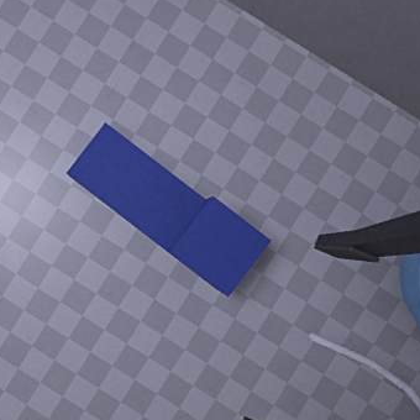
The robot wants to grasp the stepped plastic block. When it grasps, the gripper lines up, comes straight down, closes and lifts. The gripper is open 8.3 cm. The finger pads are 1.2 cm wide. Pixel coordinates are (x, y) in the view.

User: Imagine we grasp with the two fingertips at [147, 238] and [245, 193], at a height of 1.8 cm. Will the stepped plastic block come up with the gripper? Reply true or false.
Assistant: false
